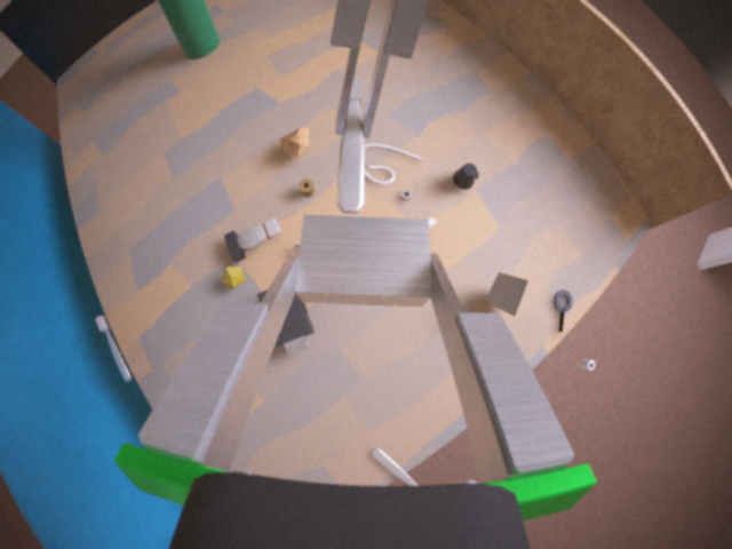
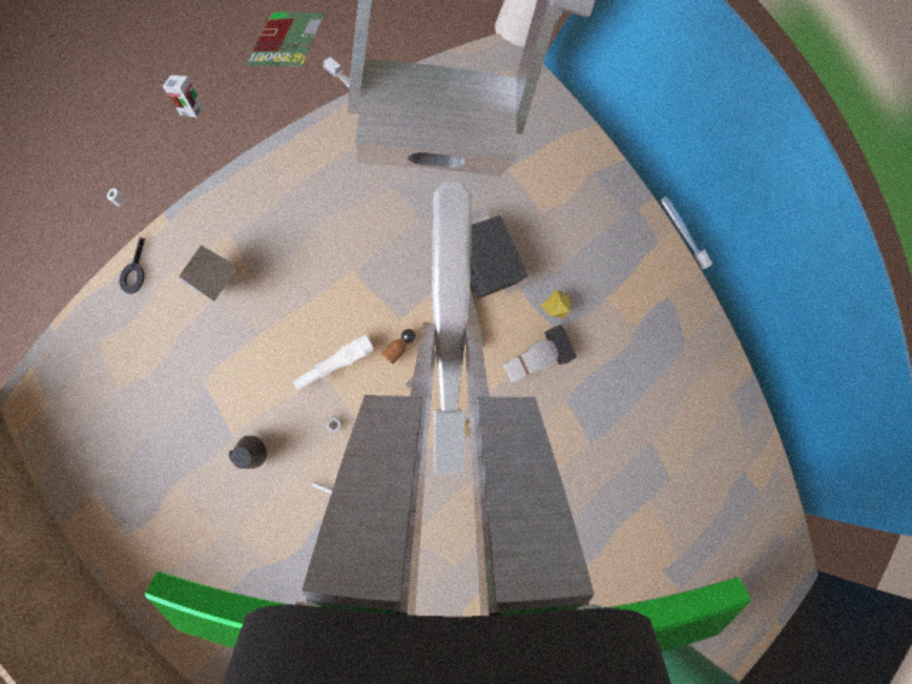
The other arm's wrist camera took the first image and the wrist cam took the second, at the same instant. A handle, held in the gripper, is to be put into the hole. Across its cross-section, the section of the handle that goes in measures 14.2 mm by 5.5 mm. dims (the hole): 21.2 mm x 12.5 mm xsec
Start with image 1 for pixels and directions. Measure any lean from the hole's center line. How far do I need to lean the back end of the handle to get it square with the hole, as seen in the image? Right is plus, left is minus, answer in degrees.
2°

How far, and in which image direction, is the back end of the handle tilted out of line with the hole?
2° to the left

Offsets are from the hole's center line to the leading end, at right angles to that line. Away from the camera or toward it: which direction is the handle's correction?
Toward the camera.

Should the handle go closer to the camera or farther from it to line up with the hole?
Closer

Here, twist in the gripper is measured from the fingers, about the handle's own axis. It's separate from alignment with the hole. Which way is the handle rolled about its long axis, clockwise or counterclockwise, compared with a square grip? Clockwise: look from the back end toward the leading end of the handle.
clockwise
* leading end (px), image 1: (350, 212)
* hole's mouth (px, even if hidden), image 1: (363, 225)
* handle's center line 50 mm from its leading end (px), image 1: (352, 139)
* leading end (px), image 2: (452, 183)
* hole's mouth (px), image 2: (436, 160)
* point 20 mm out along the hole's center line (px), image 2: (433, 210)
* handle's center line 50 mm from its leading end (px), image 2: (450, 315)
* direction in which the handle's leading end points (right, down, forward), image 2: [0.01, -1.00, -0.08]
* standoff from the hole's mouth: 8 mm
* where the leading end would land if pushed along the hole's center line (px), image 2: (453, 163)
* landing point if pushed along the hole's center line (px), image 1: (349, 227)

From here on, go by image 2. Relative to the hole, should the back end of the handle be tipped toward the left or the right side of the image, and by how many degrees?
Toward the left side, 2 degrees
